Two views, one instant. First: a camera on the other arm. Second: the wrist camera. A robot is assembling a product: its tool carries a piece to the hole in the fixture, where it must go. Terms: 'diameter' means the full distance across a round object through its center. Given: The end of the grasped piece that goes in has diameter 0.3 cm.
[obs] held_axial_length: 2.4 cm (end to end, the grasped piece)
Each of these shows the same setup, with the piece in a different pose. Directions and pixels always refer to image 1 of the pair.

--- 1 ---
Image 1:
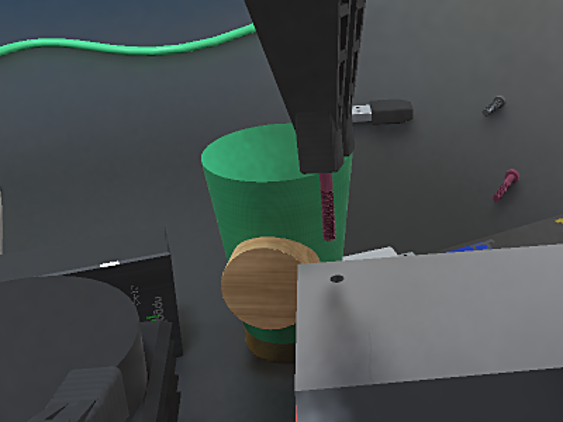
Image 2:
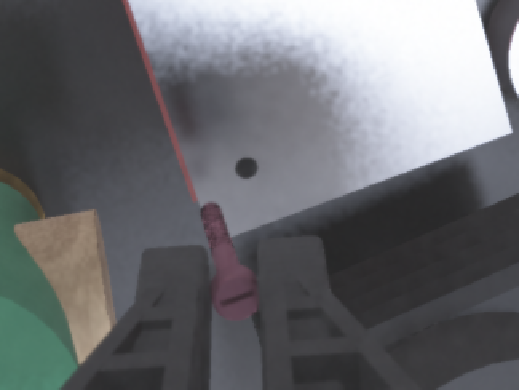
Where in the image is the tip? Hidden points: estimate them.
(329, 238)
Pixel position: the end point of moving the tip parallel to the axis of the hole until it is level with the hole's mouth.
(331, 264)

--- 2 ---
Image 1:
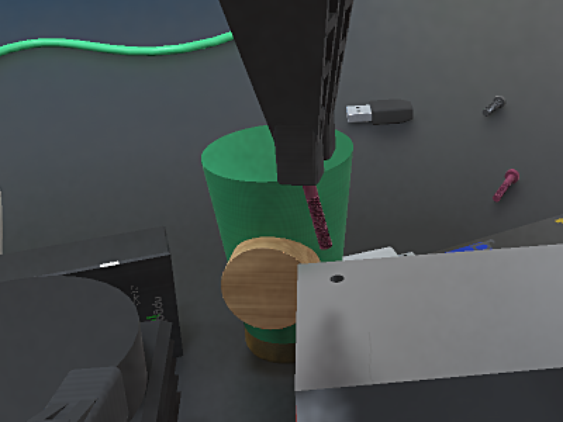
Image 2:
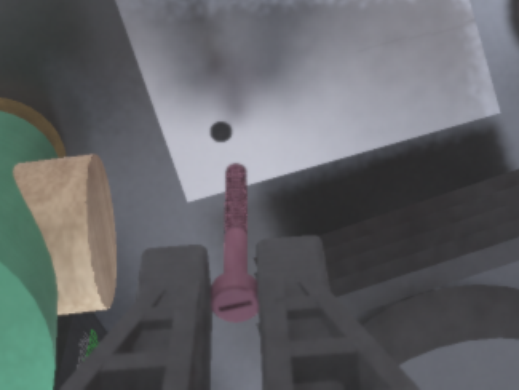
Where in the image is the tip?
(326, 246)
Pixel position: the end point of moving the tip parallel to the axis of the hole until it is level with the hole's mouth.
(328, 283)

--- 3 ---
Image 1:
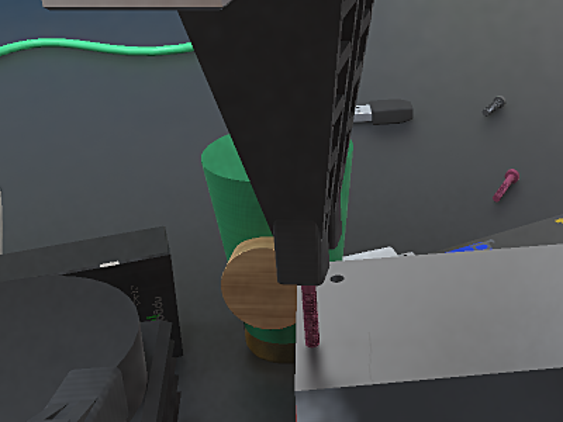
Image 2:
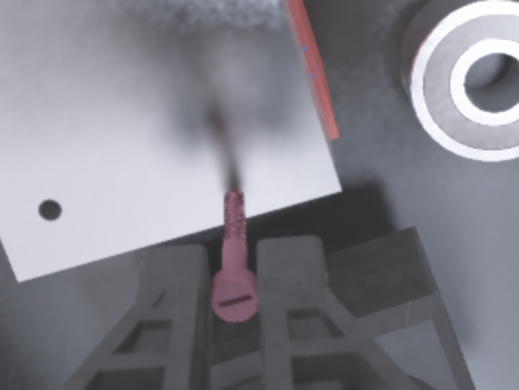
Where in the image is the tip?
(312, 343)
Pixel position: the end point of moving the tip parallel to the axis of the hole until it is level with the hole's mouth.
(312, 344)

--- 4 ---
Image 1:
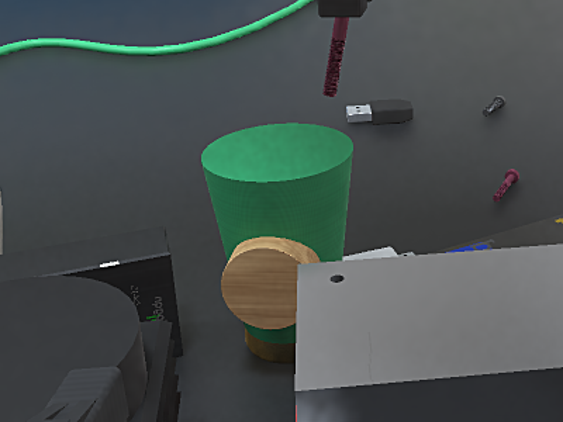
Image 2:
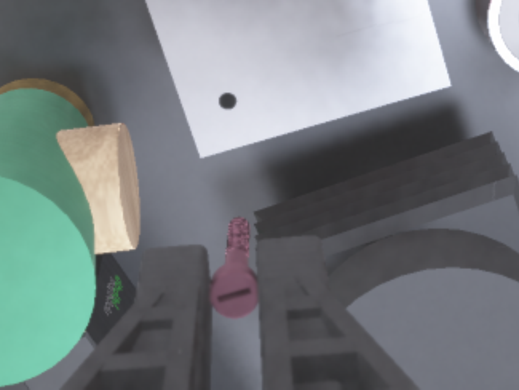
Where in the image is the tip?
(329, 94)
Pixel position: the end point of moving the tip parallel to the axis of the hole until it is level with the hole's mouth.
(340, 283)

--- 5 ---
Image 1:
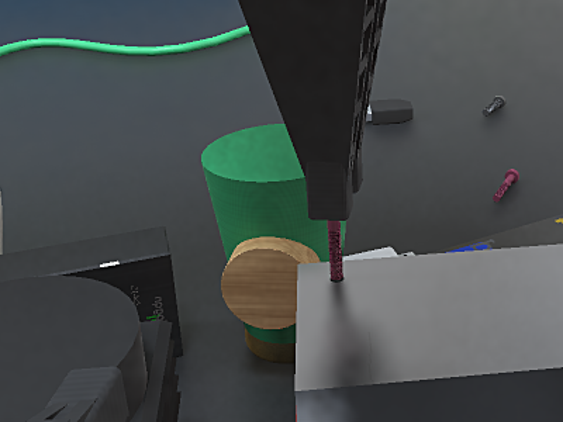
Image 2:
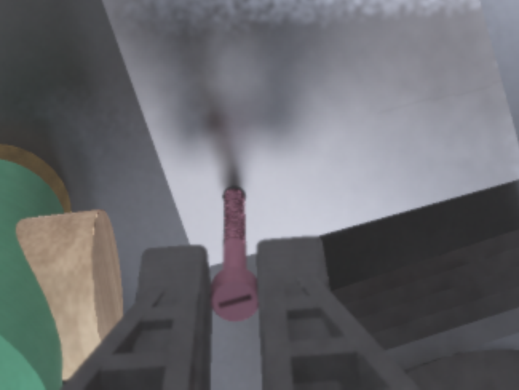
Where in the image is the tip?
(336, 277)
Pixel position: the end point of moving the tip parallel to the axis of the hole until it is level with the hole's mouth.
(337, 278)

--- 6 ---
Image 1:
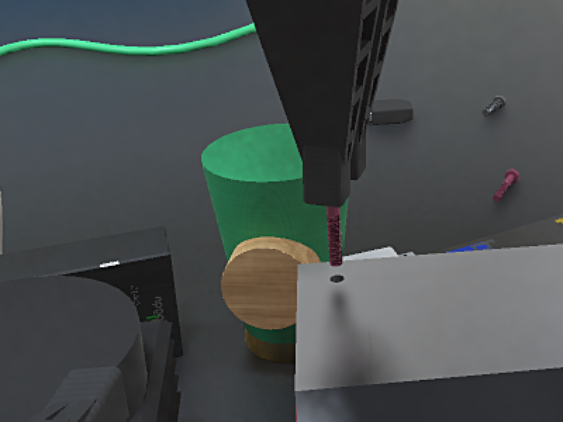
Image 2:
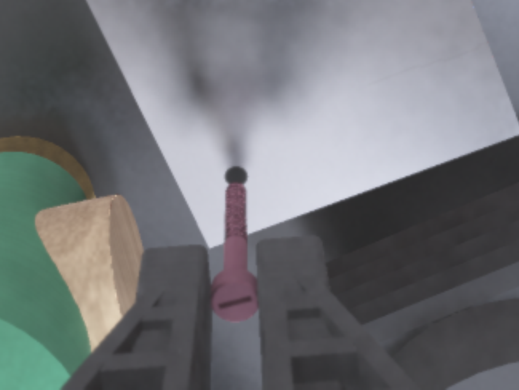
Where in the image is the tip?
(336, 263)
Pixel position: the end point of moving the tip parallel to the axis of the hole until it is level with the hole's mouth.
(337, 278)
